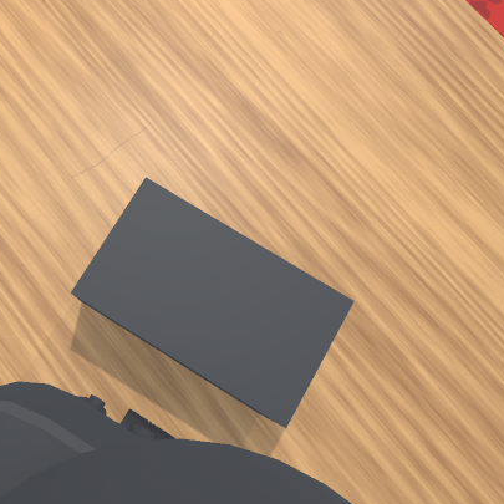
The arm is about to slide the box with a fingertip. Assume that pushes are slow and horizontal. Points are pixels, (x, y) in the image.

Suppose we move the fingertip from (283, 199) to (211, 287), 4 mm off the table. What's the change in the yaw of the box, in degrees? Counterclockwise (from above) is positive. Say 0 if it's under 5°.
0
